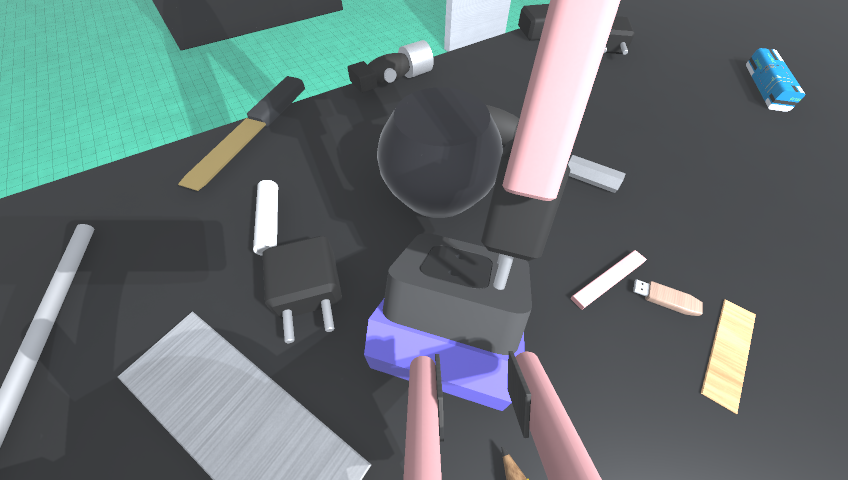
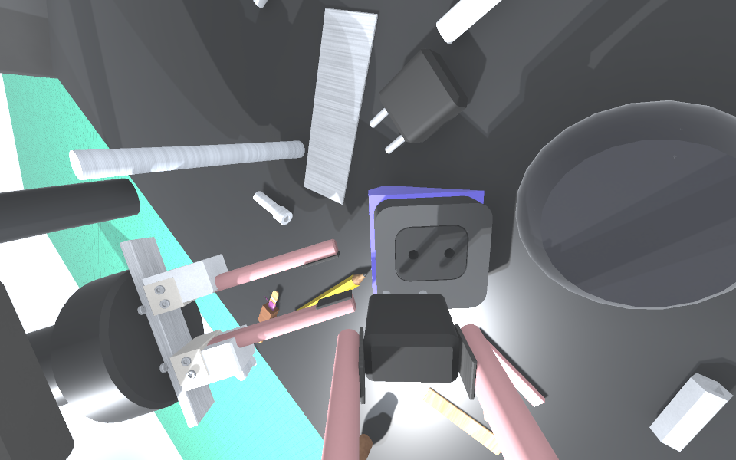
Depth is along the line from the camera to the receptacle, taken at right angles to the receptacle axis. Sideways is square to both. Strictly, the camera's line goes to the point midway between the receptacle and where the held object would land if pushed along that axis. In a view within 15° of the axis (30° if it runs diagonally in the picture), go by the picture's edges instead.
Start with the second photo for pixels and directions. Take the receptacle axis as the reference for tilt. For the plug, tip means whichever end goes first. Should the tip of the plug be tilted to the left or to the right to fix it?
The tip should be tilted to the left.

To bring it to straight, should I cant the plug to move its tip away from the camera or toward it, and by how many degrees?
Tip toward the camera, 2°

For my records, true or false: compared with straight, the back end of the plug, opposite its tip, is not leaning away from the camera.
True

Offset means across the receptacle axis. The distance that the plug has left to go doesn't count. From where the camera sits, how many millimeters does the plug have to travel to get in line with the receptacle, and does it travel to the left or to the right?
20.7 mm, to the right

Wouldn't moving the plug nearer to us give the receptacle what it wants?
Yes

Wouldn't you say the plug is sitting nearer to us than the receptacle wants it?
No

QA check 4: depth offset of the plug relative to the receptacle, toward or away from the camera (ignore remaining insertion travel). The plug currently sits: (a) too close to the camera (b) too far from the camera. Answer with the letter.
b
